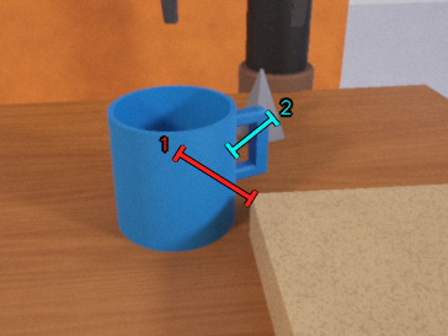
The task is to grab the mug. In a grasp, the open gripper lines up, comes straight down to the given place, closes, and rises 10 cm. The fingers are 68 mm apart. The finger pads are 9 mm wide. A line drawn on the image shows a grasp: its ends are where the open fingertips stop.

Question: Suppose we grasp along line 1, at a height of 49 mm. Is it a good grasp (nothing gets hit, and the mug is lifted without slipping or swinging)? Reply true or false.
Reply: true
